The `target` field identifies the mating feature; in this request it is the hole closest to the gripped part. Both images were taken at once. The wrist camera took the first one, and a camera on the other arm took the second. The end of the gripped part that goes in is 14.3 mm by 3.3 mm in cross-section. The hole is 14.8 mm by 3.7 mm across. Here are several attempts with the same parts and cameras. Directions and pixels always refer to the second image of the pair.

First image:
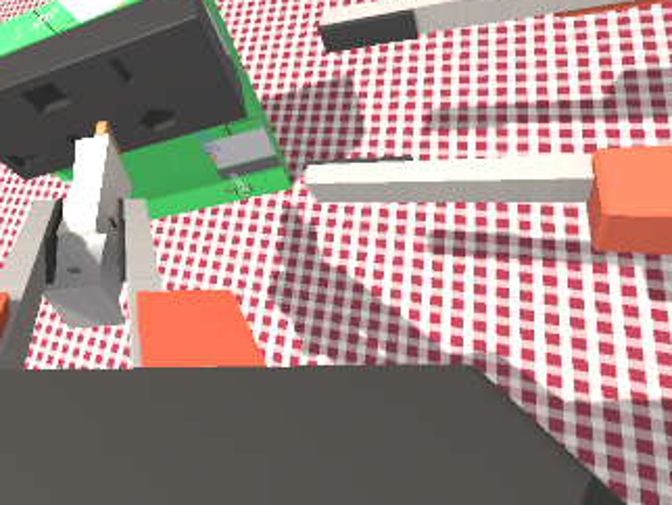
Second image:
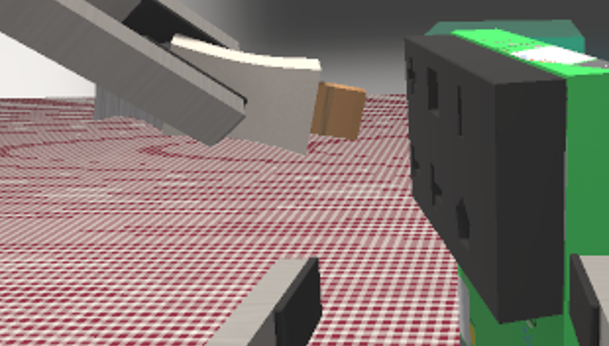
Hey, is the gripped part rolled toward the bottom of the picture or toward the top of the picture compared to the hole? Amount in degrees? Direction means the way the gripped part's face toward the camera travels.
down, 8 degrees
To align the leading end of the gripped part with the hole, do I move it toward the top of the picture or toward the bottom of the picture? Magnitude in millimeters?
down, 1.2 mm
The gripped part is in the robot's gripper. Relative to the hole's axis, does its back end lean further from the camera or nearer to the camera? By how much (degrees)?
nearer, 3 degrees
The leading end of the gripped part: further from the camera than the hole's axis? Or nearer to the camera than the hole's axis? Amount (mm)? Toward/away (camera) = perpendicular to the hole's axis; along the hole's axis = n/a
further, 5.7 mm
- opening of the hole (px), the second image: (459, 111)
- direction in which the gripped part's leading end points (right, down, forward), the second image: [0.93, 0.12, 0.34]

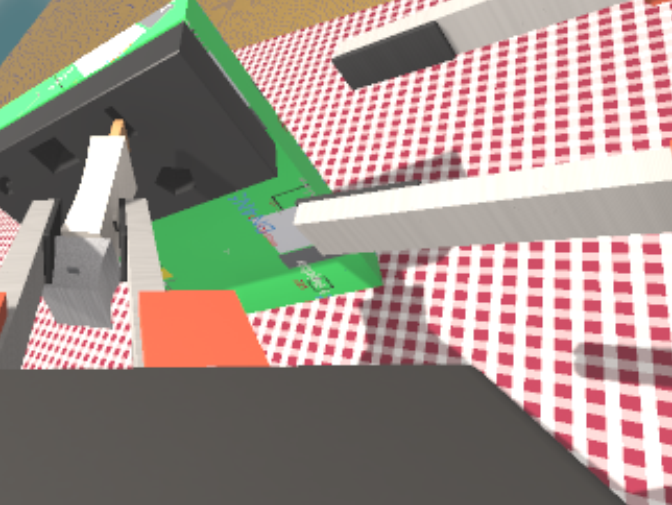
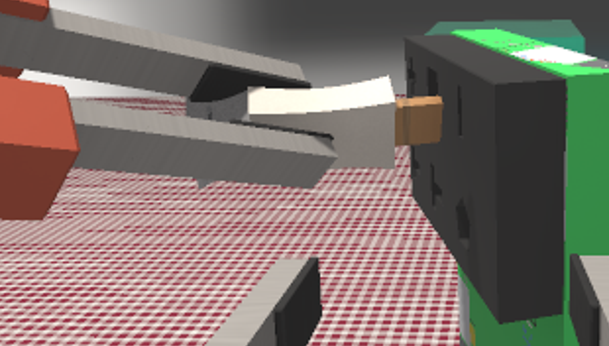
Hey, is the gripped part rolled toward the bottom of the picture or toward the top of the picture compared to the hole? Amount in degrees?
down, 29 degrees
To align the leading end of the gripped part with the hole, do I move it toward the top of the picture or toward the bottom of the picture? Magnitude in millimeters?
up, 1.6 mm
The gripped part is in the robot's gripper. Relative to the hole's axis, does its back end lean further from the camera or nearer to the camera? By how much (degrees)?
further, 2 degrees
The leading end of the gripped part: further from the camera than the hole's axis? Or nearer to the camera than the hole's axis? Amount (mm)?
nearer, 0.4 mm
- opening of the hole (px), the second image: (459, 111)
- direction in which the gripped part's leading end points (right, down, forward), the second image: [0.97, -0.11, 0.23]

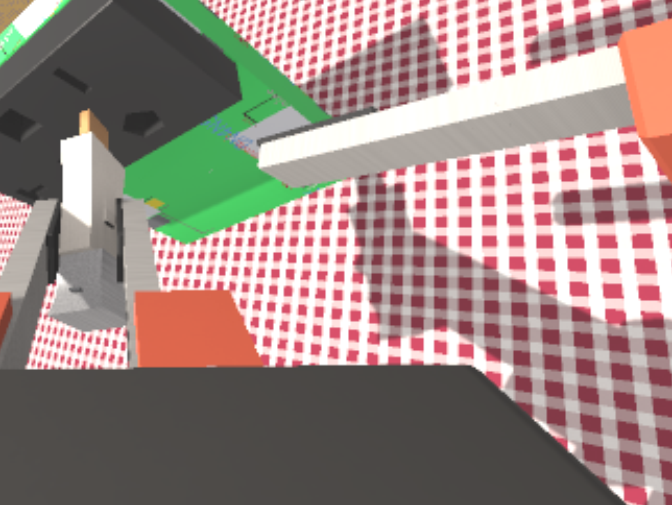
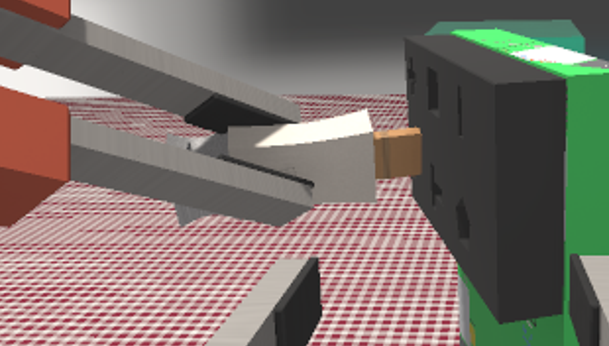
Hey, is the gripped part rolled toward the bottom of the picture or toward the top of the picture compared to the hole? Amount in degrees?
down, 21 degrees
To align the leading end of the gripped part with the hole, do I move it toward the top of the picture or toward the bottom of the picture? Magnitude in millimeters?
up, 10.1 mm
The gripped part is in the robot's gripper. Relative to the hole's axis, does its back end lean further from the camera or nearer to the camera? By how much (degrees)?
further, 2 degrees
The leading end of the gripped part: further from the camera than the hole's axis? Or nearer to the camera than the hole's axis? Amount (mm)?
further, 2.5 mm
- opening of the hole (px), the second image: (459, 111)
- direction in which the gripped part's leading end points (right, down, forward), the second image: [0.96, -0.13, 0.24]
